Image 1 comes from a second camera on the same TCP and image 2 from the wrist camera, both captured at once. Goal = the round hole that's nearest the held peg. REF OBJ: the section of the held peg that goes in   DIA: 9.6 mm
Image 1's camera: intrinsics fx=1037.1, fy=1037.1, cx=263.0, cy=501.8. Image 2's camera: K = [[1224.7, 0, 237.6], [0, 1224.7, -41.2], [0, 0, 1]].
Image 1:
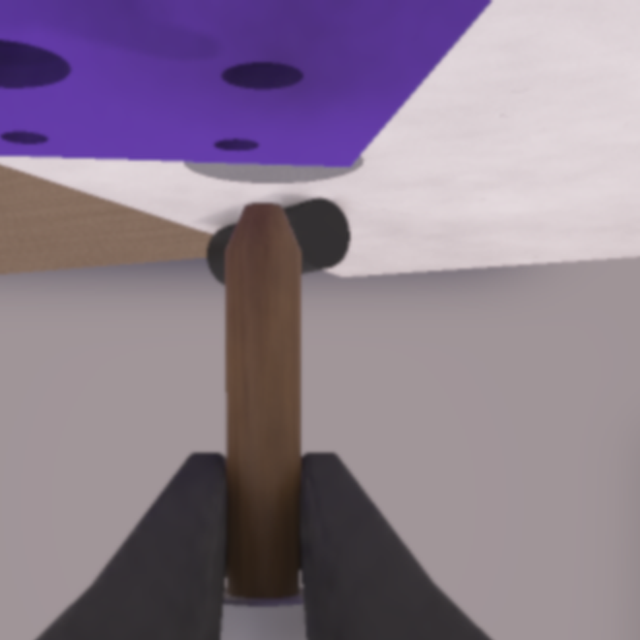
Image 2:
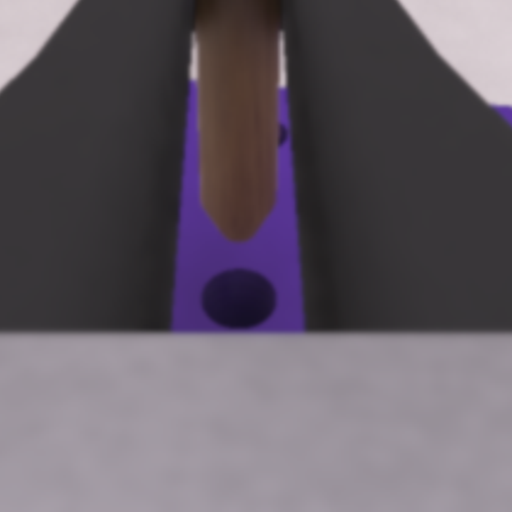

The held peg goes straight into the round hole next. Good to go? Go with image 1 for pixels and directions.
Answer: Not yet. Move the held peg 2.9 mm away from the viewer. Then slide it straight in.
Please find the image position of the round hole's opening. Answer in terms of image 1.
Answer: [262, 76]
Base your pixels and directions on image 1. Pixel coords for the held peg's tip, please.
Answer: [262, 206]
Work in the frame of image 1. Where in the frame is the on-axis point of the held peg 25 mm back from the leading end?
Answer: [263, 405]
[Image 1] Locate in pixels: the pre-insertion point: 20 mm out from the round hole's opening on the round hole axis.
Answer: [262, 235]
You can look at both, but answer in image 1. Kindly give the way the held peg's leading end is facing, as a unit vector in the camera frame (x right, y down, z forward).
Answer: [0.00, -1.00, -0.07]
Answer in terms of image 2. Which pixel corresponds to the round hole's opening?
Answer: [239, 298]
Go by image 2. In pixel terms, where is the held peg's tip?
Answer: [238, 228]
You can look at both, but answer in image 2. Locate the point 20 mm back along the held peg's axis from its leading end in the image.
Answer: [238, 111]
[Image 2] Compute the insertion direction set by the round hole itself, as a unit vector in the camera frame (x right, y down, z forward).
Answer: [0.00, 0.82, 0.57]
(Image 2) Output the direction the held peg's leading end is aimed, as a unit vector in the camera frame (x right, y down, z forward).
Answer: [0.00, 0.82, 0.57]
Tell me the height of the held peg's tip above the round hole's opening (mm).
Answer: 16.8
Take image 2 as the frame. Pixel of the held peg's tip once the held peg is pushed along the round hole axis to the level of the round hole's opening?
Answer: [238, 315]
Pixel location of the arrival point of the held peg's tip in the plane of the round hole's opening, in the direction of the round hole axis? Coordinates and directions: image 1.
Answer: [262, 68]
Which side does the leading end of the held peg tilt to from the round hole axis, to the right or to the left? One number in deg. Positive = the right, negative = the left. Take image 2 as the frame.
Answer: 0
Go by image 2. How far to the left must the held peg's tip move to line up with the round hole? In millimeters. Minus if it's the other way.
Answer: 0.0
